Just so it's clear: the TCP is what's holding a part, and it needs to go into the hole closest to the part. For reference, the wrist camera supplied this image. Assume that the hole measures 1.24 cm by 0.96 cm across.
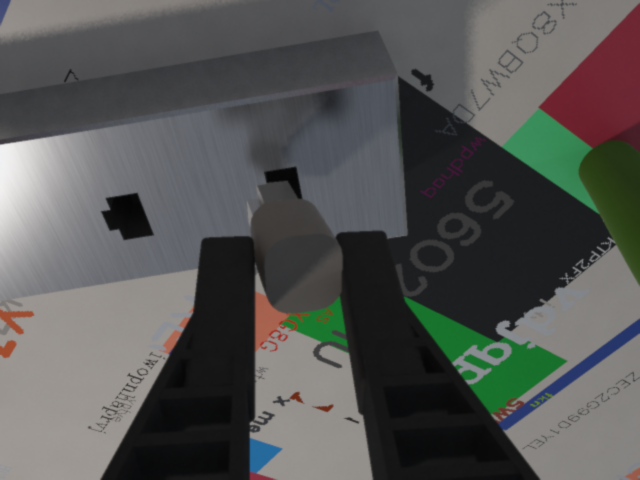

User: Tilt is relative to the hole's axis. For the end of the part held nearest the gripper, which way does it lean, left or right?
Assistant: right
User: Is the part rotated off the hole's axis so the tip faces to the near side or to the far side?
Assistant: far side
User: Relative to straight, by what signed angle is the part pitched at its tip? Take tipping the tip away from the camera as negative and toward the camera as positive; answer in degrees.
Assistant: -15°
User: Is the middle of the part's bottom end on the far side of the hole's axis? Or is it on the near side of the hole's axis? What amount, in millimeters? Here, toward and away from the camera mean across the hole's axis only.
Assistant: near side, 2.7 mm
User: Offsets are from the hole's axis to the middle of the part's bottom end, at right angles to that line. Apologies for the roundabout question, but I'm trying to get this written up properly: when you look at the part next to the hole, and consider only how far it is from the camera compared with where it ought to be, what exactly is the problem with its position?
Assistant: It's too close to the camera
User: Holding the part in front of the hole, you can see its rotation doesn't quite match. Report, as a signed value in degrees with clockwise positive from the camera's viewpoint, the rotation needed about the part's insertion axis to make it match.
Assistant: -9 degrees
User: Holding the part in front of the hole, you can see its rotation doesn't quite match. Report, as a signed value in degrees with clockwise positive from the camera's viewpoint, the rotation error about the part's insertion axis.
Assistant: +9 degrees
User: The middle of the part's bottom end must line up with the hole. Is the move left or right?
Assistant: right
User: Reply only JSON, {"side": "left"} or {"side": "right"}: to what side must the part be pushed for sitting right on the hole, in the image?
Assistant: {"side": "right"}
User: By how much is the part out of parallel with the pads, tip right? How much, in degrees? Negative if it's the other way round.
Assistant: -8
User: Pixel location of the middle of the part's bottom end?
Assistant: (273, 207)
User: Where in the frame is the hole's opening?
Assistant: (284, 191)
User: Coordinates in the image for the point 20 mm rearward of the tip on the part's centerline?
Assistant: (290, 244)
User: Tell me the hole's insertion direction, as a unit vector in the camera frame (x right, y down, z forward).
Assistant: [-0.08, -0.62, 0.78]
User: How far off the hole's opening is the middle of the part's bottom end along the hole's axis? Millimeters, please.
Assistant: 9.9 mm
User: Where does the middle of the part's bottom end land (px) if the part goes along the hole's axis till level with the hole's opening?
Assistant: (272, 182)
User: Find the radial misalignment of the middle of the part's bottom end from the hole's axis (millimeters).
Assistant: 3.9 mm
